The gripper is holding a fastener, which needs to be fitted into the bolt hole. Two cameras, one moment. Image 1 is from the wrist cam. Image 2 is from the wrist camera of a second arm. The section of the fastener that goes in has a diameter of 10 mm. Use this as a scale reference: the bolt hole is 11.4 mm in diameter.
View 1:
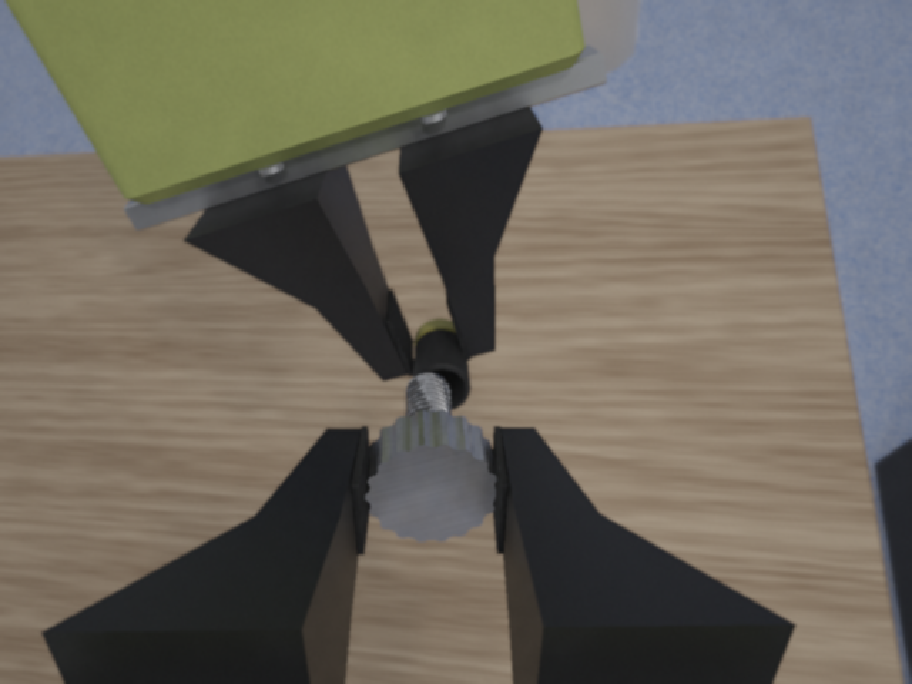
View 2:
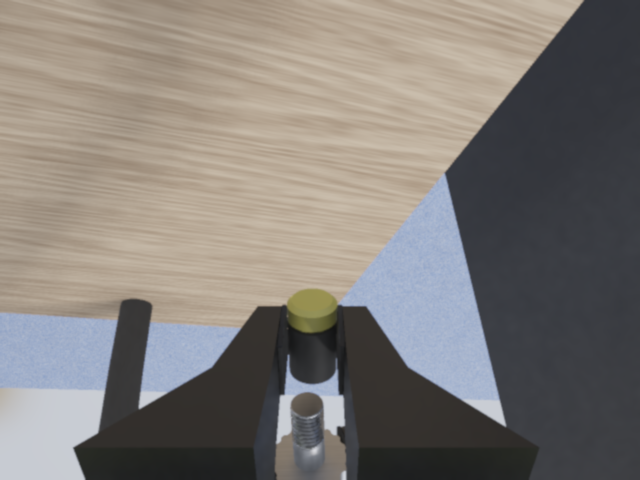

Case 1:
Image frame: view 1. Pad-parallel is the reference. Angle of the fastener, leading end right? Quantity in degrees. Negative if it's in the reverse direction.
-3

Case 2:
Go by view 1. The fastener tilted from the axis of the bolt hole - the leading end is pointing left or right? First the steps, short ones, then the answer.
Leading end at (427, 390)
30 mm back along its center line: (432, 486)
If it were straight, that would be at (427, 483)
The difference has a component of 4.9 px right
At about 5.49 px/mm, that's 4.9 / 5.49 = 0.9 mm
Its tail end leans asin(0.9 / 30) = 2° that way, so its leading end points left
Answer: left

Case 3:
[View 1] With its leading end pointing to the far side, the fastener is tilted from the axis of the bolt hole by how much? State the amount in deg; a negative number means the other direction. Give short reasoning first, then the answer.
Leading end at (427, 390)
30 mm back along its center line: (432, 486)
If it were straight, that would be at (427, 483)
The difference has a component of 2.8 px to the far side
At about 4.15 px/mm, that's 2.8 / 4.15 = 0.7 mm
Its tail end leans asin(0.7 / 30) = 1° that way, so its leading end points to the near side
Answer: -1

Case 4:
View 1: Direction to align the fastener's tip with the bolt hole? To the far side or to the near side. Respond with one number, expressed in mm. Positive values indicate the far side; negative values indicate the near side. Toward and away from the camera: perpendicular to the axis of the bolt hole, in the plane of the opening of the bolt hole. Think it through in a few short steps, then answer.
View 1: leading end at (427, 390), bolt hole at (441, 389)
View 2: leading end at (306, 403), bolt hole at (312, 368)
Let g be the gap along the axis, d the offset away from view 1's camera, and s the offset to the right in view 1
s ≈ -3.3 mm
In view 1 it looks 0.1 mm out along the axis: 0.56 g + 0.83 d + 0.02 s = 0.1
In view 2 it looks 9.7 mm out along the axis: 0.75 g - 0.63 d - 0.18 s = 9.7
Solving: g = 7.9 mm, d = -5.1 mm
Answer: +5.1

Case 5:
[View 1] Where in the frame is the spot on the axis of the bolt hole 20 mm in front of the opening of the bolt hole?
(443, 443)

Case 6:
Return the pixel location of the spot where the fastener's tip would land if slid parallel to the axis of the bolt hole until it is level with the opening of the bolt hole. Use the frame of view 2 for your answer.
(306, 382)

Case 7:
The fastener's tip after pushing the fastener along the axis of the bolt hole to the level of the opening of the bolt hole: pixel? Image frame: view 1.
(427, 371)
